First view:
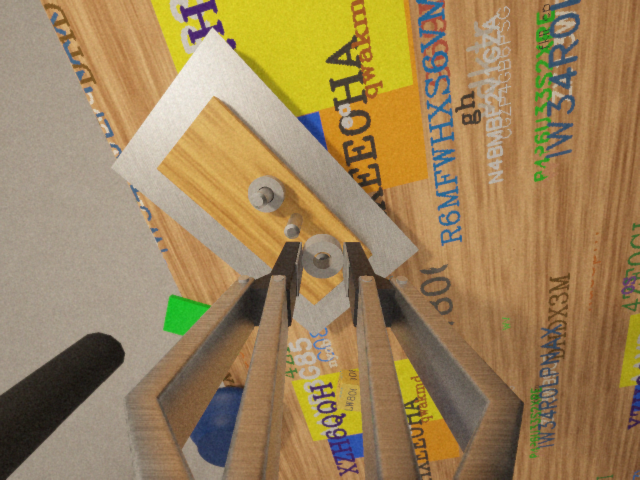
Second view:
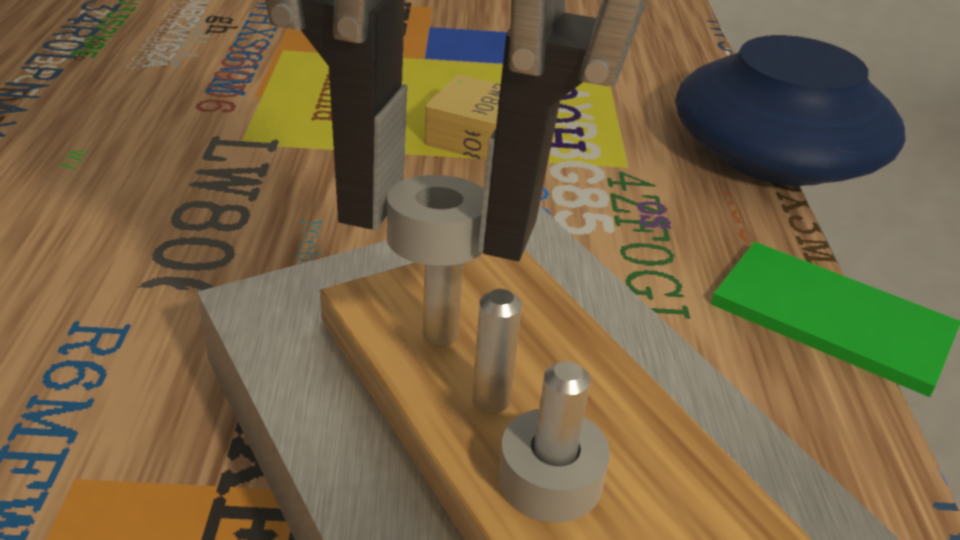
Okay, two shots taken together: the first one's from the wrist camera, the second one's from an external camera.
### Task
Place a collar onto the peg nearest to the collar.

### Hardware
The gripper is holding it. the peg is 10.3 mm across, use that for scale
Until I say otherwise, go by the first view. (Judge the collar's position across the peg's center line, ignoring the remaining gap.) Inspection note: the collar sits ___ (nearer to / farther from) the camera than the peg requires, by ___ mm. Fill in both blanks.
Nearer to, 8.7 mm

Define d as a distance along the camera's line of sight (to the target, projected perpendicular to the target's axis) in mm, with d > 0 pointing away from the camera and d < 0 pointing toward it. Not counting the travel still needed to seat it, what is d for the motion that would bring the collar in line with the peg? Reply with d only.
8.7

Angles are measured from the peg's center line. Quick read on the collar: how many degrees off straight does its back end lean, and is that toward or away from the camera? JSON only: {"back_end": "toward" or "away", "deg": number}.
{"back_end": "away", "deg": 5}

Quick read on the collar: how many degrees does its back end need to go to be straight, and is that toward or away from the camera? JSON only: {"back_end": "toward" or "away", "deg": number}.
{"back_end": "toward", "deg": 5}
